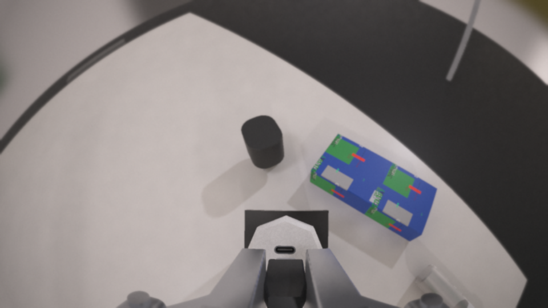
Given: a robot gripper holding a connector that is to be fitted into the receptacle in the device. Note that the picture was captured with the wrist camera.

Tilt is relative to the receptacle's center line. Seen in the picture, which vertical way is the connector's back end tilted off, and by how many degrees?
Down, 10.1°
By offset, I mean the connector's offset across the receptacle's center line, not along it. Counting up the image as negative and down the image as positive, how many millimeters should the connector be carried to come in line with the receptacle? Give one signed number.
-2.1 mm
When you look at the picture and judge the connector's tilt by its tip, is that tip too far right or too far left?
The tip is too far left.
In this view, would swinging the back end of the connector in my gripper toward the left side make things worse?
No
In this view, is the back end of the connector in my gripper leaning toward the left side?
No
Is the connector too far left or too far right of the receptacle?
right
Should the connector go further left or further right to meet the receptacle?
left
